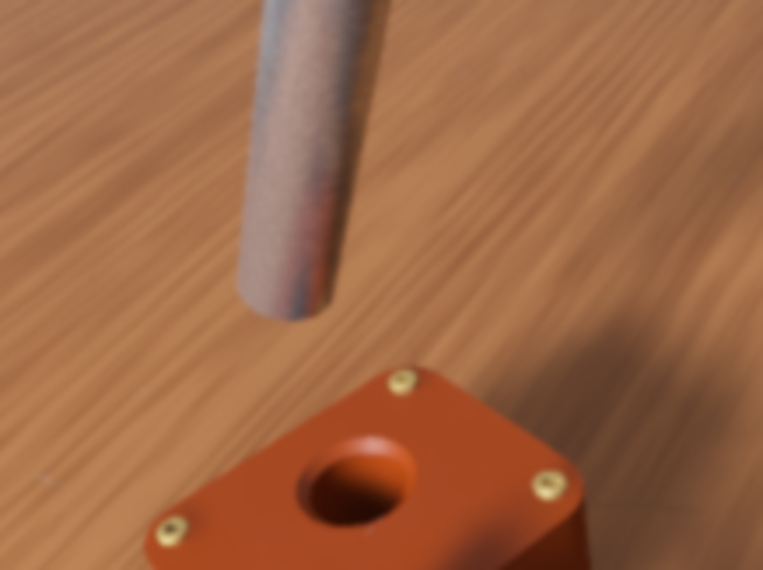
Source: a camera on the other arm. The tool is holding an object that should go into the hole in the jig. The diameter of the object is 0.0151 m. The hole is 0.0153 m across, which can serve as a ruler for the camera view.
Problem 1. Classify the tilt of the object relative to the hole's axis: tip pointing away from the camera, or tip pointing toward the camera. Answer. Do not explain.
Away
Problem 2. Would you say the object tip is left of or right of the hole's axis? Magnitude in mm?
Left, 2.0 mm
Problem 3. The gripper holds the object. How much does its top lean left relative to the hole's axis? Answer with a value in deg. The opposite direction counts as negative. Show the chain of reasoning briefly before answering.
Tip at [285, 294]
30 mm back along its center line: [308, 133]
If it were straight, that would be at [229, 116]
The difference has a component of 69.9 px right
At about 7.49 px/mm, that's 69.9 / 7.49 = 9.3 mm
Its top leans asin(9.3 / 30) = 18° that way, so its tip points left
Answer: -18
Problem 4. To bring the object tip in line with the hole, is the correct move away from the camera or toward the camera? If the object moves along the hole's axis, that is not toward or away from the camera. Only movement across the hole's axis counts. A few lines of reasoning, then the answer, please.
Tip at [285, 294], hole at [356, 481]
Gap along the axis ≈ 20.2 mm
Pushed straight in, it lands at [315, 392]
Its miss has a component of 96.3 px away from the camera
Scale that way ≈ 4.2 px/mm
Offset = 96.3 / 4.2 = 22.9 mm
Answer: Toward
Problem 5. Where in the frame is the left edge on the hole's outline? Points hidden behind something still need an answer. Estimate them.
[307, 496]
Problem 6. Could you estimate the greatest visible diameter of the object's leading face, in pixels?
72 px
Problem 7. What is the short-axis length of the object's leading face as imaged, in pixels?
50 px
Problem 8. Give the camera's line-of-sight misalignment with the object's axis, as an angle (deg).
46°
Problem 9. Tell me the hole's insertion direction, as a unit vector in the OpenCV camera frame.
[0.17, 0.74, 0.65]
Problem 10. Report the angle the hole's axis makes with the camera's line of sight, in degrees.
46°
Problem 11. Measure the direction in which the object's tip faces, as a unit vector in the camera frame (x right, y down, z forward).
[-0.19, 0.64, 0.74]
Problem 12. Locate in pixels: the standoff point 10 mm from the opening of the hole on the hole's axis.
[341, 433]
